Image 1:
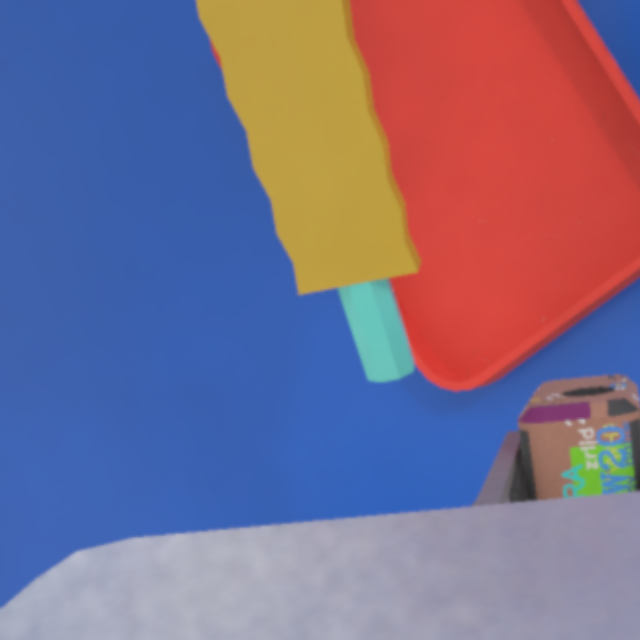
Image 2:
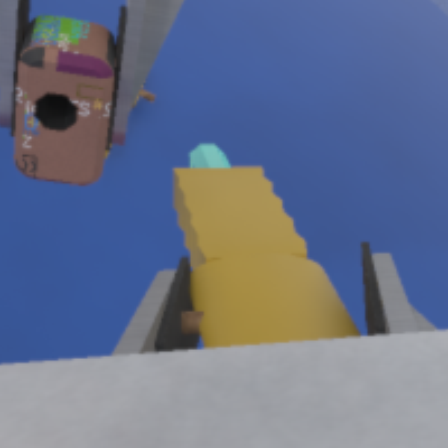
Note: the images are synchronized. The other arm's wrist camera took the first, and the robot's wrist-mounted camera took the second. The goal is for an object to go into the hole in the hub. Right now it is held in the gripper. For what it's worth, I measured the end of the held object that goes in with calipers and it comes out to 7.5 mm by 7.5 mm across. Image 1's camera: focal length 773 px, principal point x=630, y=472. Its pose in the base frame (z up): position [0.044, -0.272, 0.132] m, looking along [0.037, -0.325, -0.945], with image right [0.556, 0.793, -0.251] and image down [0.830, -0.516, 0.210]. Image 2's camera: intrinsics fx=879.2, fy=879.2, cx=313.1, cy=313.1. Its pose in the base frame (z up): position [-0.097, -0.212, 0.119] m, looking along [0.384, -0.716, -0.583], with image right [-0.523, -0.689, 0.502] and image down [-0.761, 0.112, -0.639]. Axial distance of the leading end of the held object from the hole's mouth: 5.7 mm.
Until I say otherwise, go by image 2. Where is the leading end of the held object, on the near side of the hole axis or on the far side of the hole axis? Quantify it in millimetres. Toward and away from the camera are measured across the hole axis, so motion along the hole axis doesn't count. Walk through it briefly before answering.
Image 2: tip at x=206, y=160, hole at x=55, y=112
Image 1: tip at x=392, y=373, hole at x=588, y=391
Let g be the gap along the axis, d the offset away from image 2's camera, and s the offset to the right in image 2
s ≈ 31.7 mm
In image 2 it looks 3.2 mm out along the axis: 0.49 g + 0.86 d - 0.14 s = 3.2
In image 1 it looks 6.3 mm out along the axis: 0.99 g + 0.16 d - 0.01 s = 6.3
Solving: g = 5.8 mm, d = 5.6 mm
Answer: far side, 5.6 mm
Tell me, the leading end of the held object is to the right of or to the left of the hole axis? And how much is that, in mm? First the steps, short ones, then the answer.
Tip at x=206, y=160, hole at x=55, y=112
Gap along the axis ≈ 5.7 mm
Pushed straight in, it lands at x=205, y=146
Its miss has a component of 150.4 px right
Scale that way ≈ 4.75 px/mm
Offset = 150.4 / 4.75 = 31.7 mm
Answer: right, 31.7 mm
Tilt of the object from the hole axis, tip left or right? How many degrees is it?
left, 5°
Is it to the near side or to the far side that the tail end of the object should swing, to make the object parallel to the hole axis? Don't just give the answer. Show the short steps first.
Tip at x=206, y=160
50 mm back along its center line: x=249, y=260
If it were straight, that would be at x=219, y=313
The difference has a component of 49.8 px to the near side
At about 4.51 px/mm, that's 49.8 / 4.51 = 11.0 mm
Its tail end leans asin(11.0 / 50) = 13° that way, so its tip points to the far side
Answer: far side
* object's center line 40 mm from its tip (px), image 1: x=308, y=108
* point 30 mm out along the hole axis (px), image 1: x=568, y=197
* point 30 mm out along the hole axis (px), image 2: x=42, y=192
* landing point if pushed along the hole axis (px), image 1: x=398, y=406
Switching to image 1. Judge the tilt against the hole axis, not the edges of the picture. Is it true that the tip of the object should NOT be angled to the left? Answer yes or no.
no
